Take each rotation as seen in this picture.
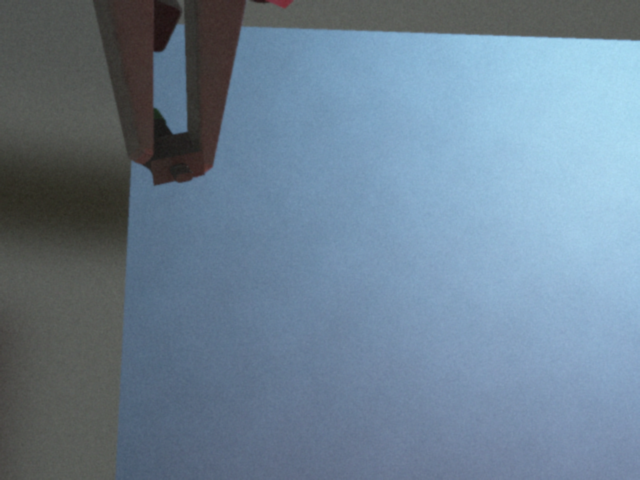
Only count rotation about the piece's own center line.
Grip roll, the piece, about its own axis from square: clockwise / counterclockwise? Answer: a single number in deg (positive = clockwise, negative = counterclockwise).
-28
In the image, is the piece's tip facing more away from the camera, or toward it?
Toward
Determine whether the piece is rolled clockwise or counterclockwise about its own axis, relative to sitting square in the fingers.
Counterclockwise
